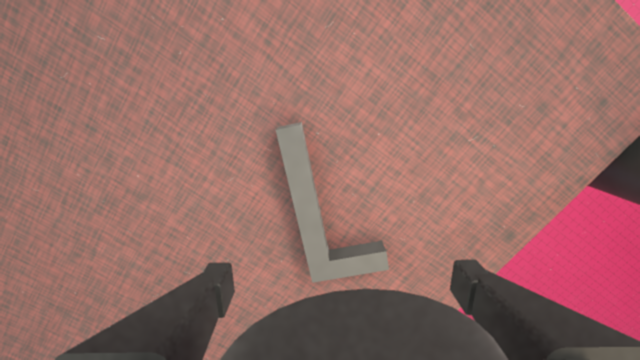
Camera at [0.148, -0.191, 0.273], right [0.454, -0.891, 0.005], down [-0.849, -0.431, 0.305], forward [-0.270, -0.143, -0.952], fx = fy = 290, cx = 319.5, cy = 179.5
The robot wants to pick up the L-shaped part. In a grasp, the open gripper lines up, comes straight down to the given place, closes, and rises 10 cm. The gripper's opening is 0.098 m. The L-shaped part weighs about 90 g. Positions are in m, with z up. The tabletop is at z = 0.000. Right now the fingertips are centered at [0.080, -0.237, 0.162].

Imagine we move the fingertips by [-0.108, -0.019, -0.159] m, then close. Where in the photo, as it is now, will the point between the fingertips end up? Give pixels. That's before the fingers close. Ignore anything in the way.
[298, 267]

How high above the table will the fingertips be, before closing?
0.002 m

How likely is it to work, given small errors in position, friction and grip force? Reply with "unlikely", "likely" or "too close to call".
unlikely
